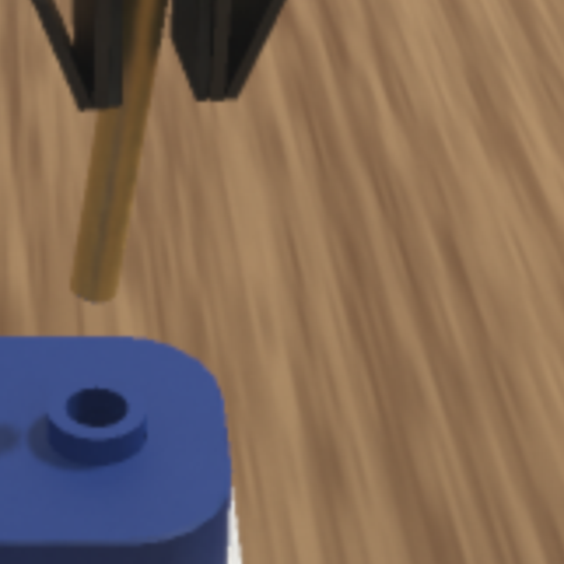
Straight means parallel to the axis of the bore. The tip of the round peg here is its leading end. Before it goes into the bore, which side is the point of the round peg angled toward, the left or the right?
It's angled toward the left.
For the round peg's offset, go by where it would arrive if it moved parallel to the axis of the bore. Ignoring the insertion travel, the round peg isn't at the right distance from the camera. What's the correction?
Bring it closer to the camera.
